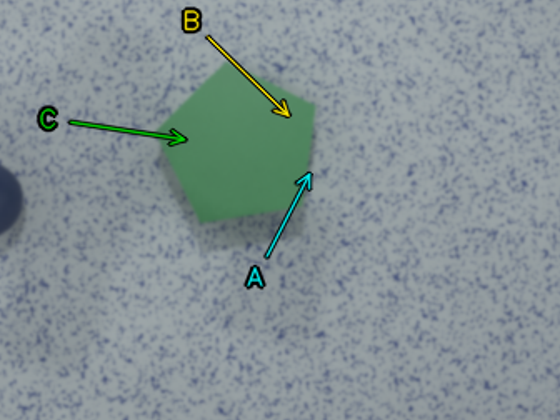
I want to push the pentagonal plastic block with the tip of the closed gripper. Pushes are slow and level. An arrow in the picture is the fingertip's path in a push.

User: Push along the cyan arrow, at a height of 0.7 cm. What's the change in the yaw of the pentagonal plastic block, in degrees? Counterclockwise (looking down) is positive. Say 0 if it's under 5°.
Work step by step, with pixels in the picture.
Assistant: The push goes from (266, 256) to (309, 174).
In the picture, it goes mostly up.
The center of mass is at (239, 147).
The push's line passes right of the center of mass.
Pushing up, right of the center of mass, turns it counterclockwise.
Answer: 38
